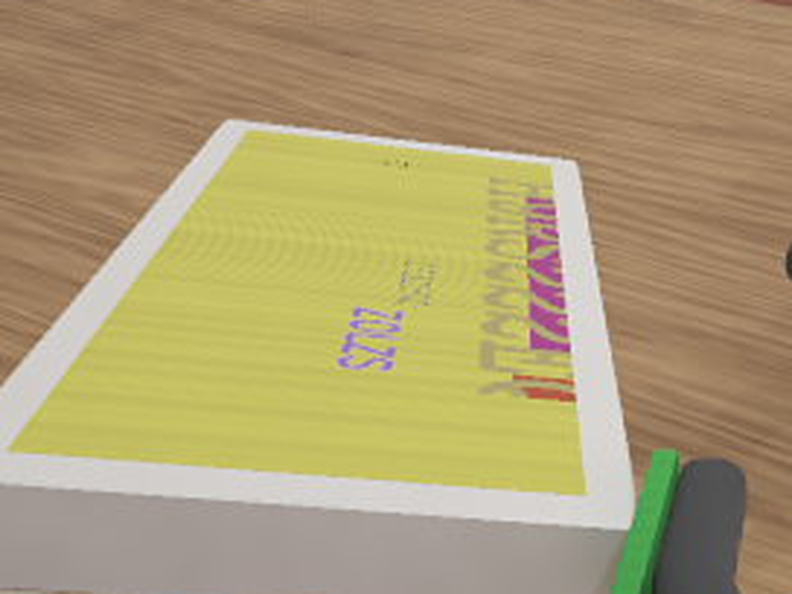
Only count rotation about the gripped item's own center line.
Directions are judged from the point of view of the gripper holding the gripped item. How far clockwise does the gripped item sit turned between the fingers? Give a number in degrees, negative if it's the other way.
10

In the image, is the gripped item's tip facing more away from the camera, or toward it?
away

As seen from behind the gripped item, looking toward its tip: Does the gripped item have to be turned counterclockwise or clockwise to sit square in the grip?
counterclockwise

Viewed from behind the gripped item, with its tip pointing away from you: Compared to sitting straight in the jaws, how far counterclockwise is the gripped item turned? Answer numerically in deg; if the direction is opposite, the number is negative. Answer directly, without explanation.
-10
